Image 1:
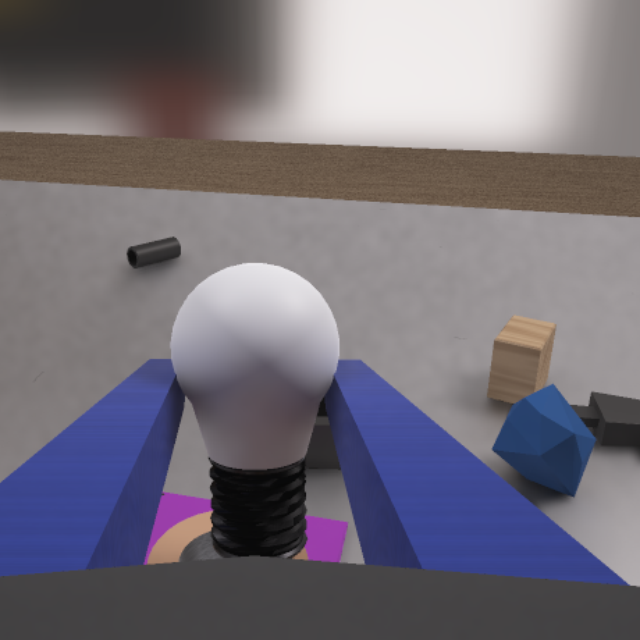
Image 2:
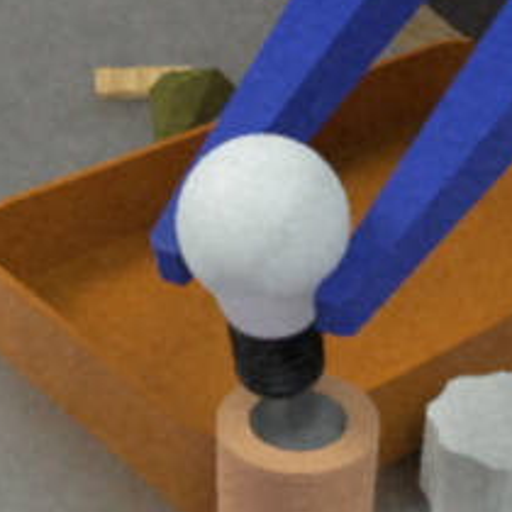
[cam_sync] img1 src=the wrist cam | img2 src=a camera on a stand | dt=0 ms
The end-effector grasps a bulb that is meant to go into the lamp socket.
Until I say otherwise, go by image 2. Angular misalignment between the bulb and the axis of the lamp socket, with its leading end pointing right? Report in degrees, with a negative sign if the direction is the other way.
5
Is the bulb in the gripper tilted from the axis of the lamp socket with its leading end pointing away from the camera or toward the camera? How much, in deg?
12° away
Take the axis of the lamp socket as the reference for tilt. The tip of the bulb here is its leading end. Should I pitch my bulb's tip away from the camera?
No.
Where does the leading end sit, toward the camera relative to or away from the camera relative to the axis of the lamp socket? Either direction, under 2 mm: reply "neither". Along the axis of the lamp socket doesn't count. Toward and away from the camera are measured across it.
Away
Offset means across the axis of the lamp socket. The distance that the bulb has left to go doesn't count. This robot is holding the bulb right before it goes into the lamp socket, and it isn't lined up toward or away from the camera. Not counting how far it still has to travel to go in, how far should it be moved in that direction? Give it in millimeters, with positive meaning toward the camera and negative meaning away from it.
+5.9 mm
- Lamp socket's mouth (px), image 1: x=227, y=561
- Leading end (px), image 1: x=259, y=542
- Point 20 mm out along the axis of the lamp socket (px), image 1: x=225, y=470
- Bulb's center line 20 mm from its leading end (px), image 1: x=256, y=433
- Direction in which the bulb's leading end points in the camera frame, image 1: [0.02, 0.99, 0.16]
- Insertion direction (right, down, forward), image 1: [0.00, 0.93, 0.37]
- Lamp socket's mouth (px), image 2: x=298, y=419
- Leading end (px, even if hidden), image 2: x=280, y=366
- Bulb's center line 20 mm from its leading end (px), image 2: x=271, y=288
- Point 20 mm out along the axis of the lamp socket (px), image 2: x=300, y=329
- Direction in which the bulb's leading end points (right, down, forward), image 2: [0.05, 0.60, 0.80]
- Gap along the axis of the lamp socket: 7.4 mm
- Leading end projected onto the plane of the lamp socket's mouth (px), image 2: x=279, y=398
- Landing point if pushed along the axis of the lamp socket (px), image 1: x=259, y=575
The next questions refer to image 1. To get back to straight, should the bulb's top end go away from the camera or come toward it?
Toward
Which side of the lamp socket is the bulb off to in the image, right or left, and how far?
Right, 5.7 mm
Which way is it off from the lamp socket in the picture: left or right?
Right
